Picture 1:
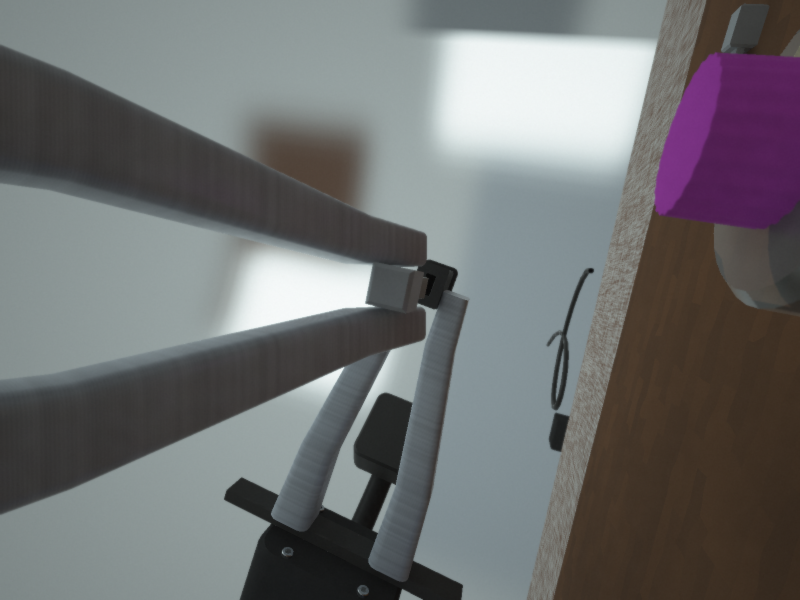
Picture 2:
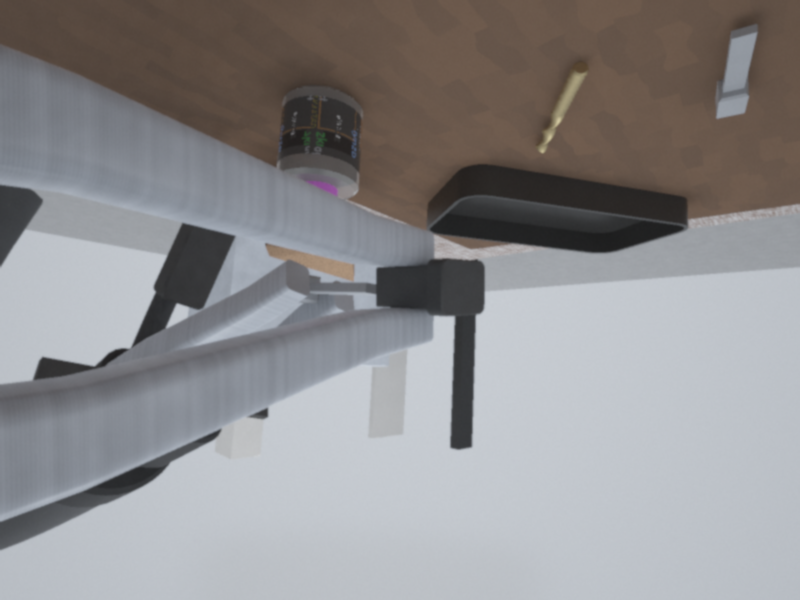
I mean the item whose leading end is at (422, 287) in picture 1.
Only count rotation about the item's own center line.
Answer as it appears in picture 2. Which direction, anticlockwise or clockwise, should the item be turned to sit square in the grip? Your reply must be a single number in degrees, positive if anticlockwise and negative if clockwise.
-11
